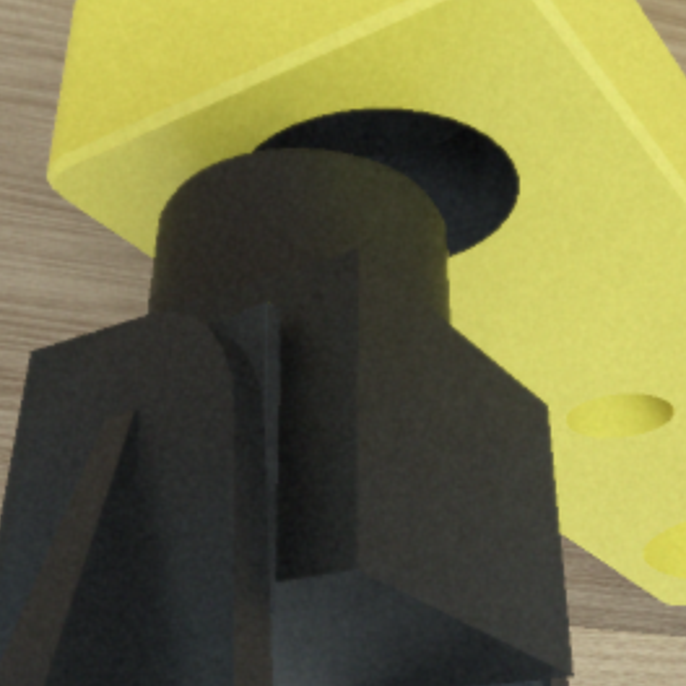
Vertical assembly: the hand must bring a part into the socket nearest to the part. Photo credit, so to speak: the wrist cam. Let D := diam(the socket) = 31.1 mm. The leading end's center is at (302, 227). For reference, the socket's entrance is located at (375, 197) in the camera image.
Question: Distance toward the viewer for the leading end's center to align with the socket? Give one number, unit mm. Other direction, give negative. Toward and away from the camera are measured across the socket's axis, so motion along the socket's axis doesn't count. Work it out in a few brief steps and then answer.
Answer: Leading end at (302, 227), socket at (375, 197)
Gap along the axis ≈ 6.3 mm
Pushed straight in, it lands at (302, 177)
Its miss has a component of 21.5 px toward the viewer
Scale that way ≈ 5.35 px/mm
Offset = 21.5 / 5.35 = 4.0 mm
So: -4.0
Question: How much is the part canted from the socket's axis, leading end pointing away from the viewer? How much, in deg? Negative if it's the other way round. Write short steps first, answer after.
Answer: If it were straight, the part would be seen about 57° from end-on
It's seen about 58° from end-on
Its rear end leans 58 - 57 = 1° away from the viewer, so its leading end points toward the viewer
So: -1
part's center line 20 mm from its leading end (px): (295, 411)
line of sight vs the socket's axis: 56°
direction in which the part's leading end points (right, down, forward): [0.03, -0.81, 0.59]
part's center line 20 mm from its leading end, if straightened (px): (301, 409)
